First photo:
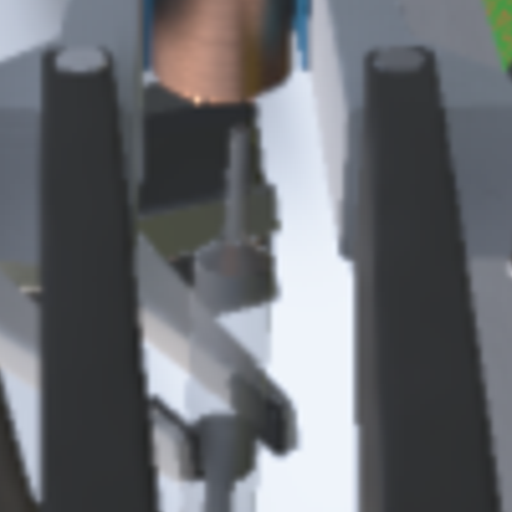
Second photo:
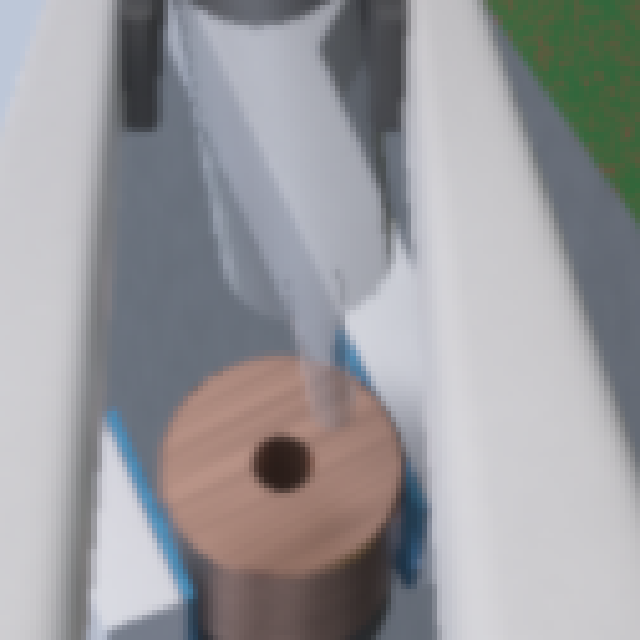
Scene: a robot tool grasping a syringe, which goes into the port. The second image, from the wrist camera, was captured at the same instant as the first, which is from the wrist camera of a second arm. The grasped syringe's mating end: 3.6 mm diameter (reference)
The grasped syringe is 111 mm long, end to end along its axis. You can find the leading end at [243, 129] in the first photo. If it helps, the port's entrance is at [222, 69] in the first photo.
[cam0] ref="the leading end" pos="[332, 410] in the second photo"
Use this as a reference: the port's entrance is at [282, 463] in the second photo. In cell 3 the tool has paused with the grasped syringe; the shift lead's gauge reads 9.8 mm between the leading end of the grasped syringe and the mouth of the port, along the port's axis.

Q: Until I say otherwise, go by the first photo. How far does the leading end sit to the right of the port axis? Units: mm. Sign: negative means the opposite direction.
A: 2.9
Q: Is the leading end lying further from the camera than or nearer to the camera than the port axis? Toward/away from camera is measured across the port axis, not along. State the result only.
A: further
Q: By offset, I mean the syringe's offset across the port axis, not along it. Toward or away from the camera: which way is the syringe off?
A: Away from the camera
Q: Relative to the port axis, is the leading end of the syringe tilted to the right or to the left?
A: right
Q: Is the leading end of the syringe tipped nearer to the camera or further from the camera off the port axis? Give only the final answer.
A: further
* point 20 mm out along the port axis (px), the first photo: [220, 202]
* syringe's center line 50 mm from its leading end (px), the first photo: [221, 456]
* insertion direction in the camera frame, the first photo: [0.00, -0.93, -0.37]
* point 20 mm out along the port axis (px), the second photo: [284, 338]
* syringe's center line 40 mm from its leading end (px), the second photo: [274, 27]
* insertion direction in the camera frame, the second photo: [0.00, 0.60, 0.80]
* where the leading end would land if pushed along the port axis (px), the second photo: [329, 468]
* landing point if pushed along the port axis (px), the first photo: [245, 62]
